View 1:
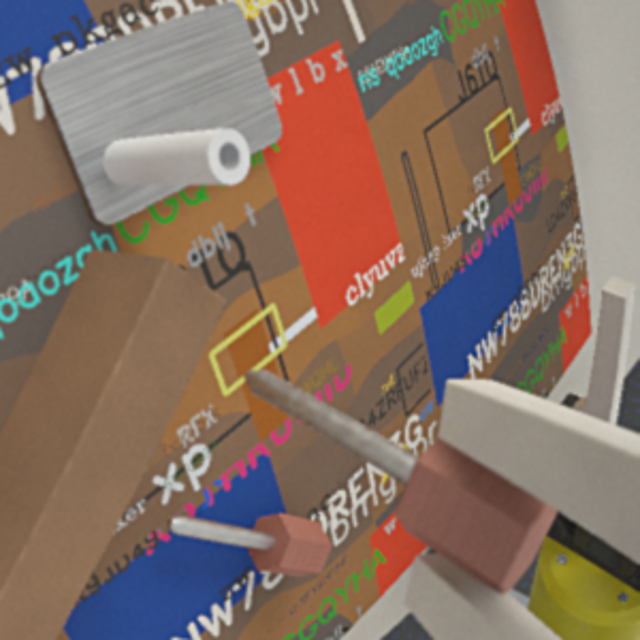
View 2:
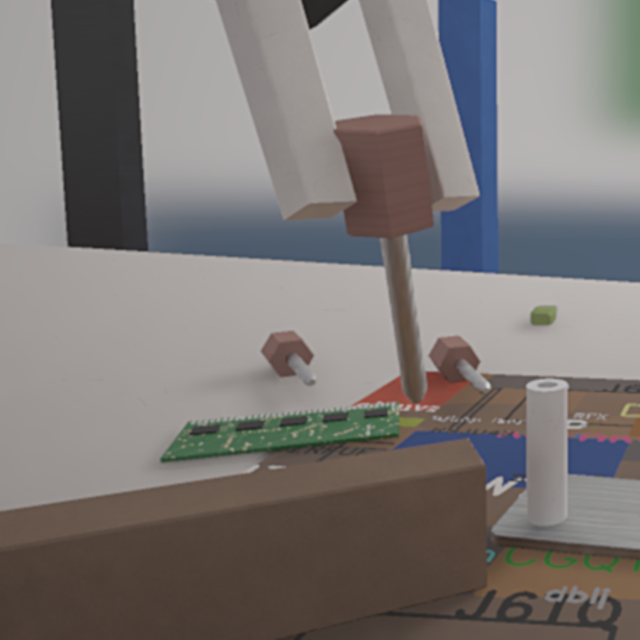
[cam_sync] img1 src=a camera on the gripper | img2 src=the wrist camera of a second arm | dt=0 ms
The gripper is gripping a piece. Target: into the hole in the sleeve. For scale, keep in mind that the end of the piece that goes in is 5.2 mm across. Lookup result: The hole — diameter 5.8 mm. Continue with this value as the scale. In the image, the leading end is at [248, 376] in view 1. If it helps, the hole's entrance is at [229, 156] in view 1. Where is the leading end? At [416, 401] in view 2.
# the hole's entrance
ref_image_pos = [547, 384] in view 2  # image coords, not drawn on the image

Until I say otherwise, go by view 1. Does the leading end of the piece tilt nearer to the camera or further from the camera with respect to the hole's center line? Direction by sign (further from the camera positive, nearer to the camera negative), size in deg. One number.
-8
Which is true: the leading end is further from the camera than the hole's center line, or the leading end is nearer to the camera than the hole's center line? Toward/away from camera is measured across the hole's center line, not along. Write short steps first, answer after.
View 1: leading end at [248, 376], hole at [229, 156]
View 2: leading end at [416, 401], hole at [547, 384]
Let g be the gap along the axis, d the offset away from view 1's camera, and s the offset downward in view 1
s ≈ 42.3 mm
In view 1 it looks 1.6 mm out along the axis: 0.67 g + 0.73 d - 0.16 s = 1.6
In view 2 it looks -2.5 mm out along the axis: 0.96 g - 0.23 d - 0.19 s = -2.5
Solving: g = 7.0 mm, d = 5.1 mm
Answer: further
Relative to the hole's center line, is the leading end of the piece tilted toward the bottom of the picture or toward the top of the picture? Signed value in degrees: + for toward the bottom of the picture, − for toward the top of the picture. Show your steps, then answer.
Leading end at [248, 376]
50 mm back along its center line: [460, 501]
If it were straight, that would be at [462, 447]
The difference has a component of 62.3 px toward the bottom of the picture
At about 6.4 px/mm, that's 62.3 / 6.4 = 9.7 mm
Its tail end leans asin(9.7 / 50) = 11° that way, so its leading end points toward the top of the picture
Answer: -11
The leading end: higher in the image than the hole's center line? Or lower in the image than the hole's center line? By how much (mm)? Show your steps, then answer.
Leading end at [248, 376], hole at [229, 156]
Gap along the axis ≈ 7.1 mm
Pushed straight in, it lands at [225, 368]
Its miss has a component of 212.7 px toward the bottom of the picture
Scale that way ≈ 5.03 px/mm
Offset = 212.7 / 5.03 = 42.3 mm
Answer: 42.3 mm lower
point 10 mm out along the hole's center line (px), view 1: [264, 154]
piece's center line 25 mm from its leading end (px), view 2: [402, 301]
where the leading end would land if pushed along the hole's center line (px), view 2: [417, 430]
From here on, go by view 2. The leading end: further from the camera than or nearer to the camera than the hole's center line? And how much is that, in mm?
28.8 mm nearer
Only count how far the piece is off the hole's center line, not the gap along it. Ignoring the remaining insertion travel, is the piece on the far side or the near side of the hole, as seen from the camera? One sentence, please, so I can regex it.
It is on the near side.
